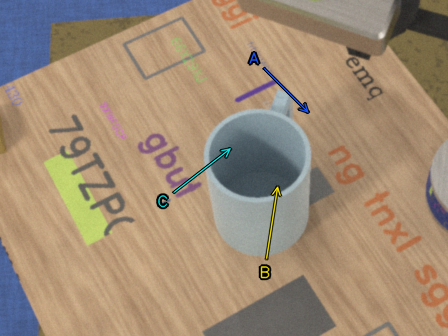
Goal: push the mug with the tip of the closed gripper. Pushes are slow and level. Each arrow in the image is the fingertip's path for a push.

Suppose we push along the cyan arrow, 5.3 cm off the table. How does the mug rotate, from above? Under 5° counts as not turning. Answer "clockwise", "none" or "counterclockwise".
clockwise
